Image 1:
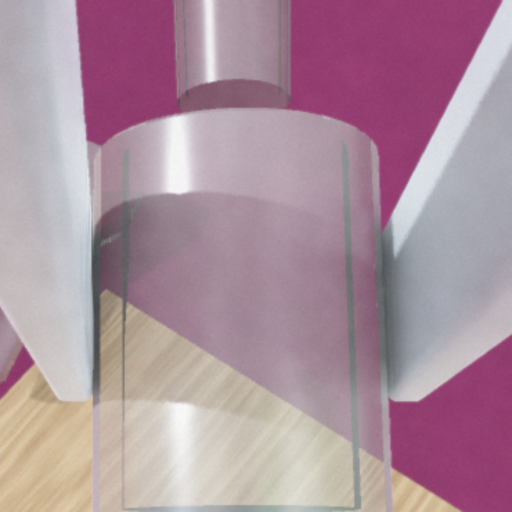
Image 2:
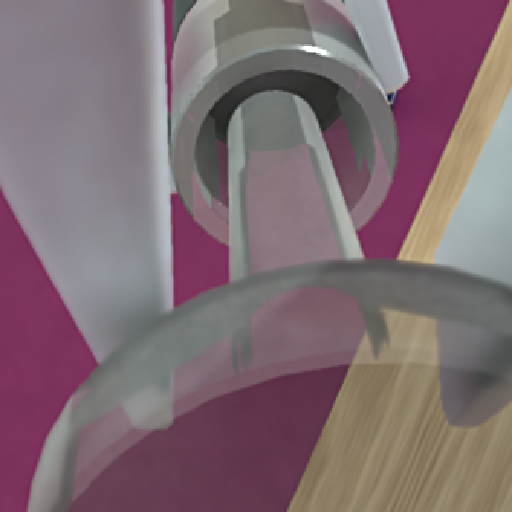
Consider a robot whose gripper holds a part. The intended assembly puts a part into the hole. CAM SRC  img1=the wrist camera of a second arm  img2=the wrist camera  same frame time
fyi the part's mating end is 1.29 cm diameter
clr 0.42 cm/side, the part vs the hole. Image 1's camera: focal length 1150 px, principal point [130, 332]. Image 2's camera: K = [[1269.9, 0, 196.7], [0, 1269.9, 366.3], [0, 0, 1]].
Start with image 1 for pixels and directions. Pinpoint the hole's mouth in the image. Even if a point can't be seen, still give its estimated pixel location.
[234, 159]
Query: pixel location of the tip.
[233, 101]
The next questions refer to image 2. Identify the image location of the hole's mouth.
[284, 158]
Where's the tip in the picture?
[273, 134]
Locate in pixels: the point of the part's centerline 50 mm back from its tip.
[313, 364]
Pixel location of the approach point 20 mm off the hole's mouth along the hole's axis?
[298, 231]
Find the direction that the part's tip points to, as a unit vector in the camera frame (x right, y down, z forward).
[-0.01, -0.52, 0.85]
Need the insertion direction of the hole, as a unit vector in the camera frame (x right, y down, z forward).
[-0.01, -0.52, 0.85]
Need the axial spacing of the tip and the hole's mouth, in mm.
3.9 mm
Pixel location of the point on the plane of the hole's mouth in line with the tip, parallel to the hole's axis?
[271, 122]
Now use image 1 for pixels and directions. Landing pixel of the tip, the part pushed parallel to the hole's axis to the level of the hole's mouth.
[234, 141]
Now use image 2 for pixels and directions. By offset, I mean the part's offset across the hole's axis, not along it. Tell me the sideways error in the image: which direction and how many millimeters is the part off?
Left, 0.8 mm
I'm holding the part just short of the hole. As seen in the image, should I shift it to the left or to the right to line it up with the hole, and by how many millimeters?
To the right, 0.8 mm
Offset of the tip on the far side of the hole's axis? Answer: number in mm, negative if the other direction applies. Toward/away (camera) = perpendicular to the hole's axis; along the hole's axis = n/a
-4.7
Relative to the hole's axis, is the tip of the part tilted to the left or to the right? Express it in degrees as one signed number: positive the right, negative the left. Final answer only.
0
